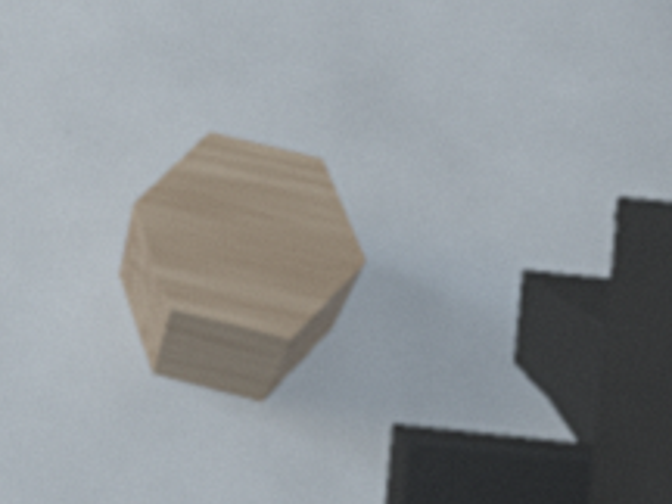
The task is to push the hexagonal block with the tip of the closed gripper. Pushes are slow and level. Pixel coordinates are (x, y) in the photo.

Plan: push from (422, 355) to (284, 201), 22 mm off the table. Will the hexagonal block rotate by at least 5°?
Yes
